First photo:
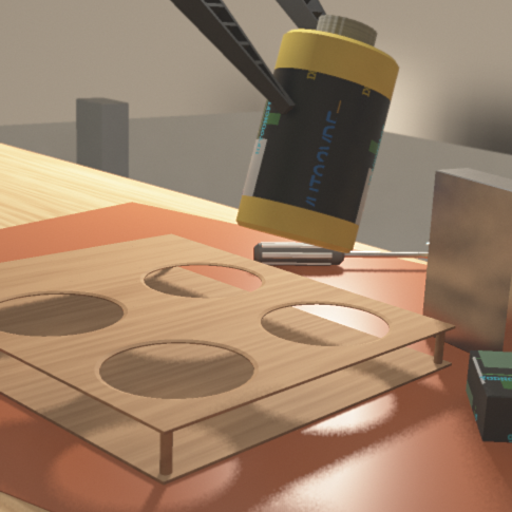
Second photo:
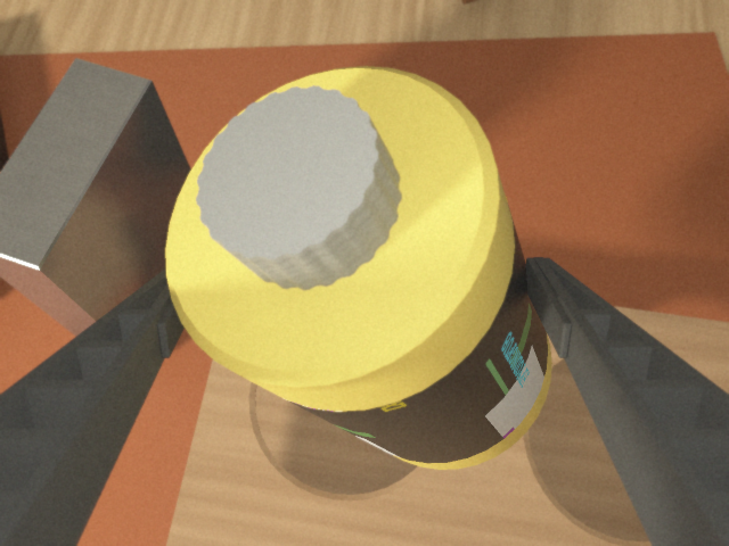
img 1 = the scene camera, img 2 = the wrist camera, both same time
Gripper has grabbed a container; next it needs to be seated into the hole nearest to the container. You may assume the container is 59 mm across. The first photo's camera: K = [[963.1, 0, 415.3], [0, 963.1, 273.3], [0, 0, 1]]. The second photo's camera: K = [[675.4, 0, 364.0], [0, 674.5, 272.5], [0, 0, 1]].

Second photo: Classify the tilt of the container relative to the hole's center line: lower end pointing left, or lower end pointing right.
Right

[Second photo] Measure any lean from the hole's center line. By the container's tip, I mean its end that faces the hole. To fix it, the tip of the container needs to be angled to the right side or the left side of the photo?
It needs to be angled to the left side.

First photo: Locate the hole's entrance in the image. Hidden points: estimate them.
(325, 322)

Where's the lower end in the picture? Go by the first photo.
(293, 239)

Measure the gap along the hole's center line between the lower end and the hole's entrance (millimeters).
49.6 mm

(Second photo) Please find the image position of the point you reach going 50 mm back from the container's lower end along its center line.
(396, 304)

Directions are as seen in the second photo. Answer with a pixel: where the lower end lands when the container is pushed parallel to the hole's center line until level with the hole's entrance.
(430, 402)

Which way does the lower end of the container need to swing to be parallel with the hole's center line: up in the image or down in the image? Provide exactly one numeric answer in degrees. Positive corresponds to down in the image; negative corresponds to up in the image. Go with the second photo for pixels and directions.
-1

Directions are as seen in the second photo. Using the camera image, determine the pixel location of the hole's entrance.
(350, 394)

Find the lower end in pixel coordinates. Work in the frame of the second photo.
(446, 364)

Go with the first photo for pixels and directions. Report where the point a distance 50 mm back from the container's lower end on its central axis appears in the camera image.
(319, 141)

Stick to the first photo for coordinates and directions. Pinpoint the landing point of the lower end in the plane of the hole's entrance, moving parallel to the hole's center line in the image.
(289, 334)

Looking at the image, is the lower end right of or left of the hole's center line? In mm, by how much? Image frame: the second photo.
Right, 28.6 mm

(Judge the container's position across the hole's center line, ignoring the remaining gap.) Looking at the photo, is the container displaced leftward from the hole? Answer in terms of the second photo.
No

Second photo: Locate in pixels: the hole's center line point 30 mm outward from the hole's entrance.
(348, 372)

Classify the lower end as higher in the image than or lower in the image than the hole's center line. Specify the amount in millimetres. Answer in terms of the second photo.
Lower, 2.8 mm

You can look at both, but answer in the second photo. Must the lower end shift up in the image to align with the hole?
Yes

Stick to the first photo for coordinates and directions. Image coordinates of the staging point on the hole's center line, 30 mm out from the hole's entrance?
(328, 267)

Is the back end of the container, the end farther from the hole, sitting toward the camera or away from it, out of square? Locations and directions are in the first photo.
Away from it

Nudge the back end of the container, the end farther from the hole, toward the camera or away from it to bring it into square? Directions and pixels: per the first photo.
Toward the camera
